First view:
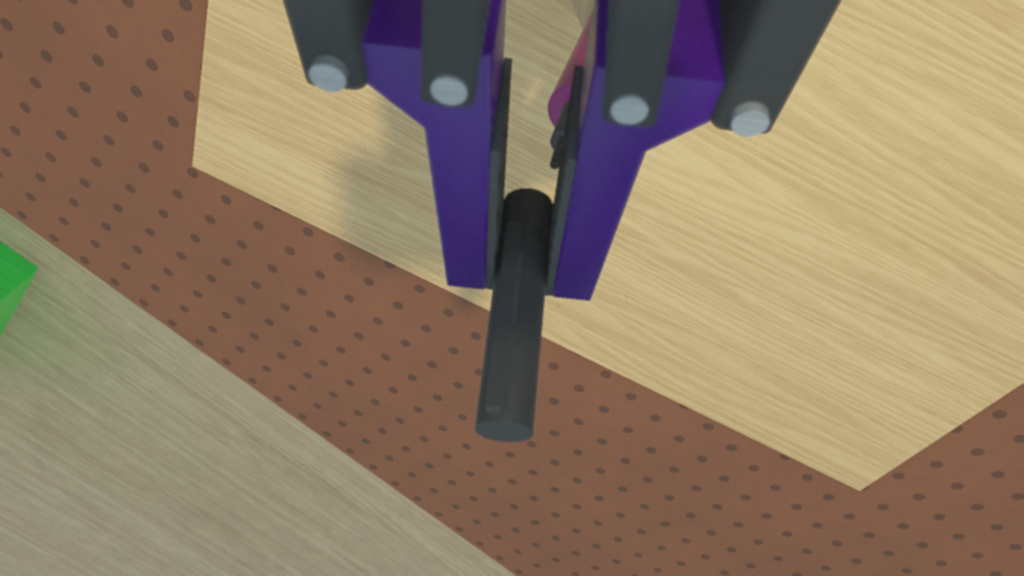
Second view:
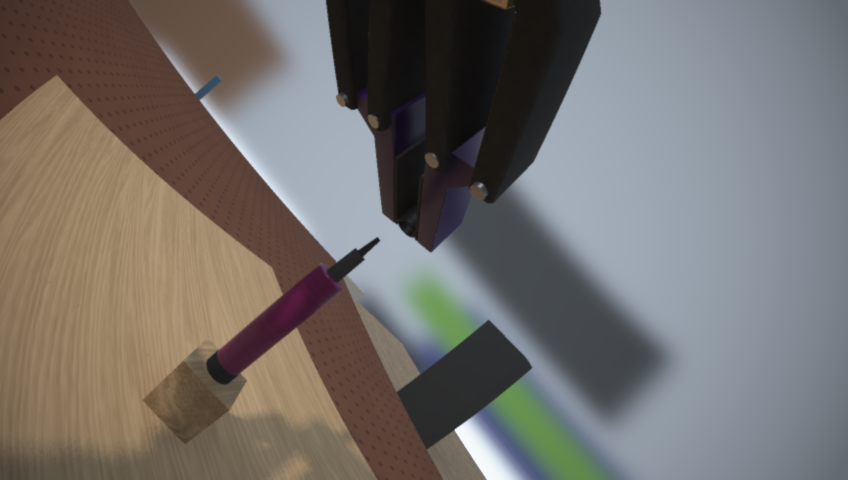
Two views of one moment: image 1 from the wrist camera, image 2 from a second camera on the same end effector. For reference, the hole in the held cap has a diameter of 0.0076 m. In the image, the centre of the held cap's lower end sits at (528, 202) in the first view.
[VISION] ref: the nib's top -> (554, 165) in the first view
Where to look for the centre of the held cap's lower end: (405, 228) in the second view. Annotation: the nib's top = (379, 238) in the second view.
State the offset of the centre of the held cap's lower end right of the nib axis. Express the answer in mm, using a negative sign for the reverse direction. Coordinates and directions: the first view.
-1.8
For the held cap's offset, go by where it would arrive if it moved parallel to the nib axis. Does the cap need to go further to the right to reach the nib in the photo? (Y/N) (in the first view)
Y
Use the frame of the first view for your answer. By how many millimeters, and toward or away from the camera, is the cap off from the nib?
3.3 mm away from the camera.
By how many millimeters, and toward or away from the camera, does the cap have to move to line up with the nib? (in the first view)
3.3 mm toward the camera.
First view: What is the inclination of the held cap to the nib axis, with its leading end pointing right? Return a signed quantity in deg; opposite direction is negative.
-14
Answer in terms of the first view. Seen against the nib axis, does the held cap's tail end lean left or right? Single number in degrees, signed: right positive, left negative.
14
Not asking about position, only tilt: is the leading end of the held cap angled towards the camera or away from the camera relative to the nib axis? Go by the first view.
towards
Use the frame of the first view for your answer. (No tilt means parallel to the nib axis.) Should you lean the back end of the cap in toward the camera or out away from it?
toward
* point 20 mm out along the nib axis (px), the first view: (531, 220)
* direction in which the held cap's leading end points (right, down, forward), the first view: [0.09, -0.86, 0.51]
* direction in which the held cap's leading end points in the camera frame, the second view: [-0.67, 0.62, -0.41]
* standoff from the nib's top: 10.7 mm
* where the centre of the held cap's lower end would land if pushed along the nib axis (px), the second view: (384, 245)
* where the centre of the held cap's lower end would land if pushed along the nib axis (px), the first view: (540, 174)
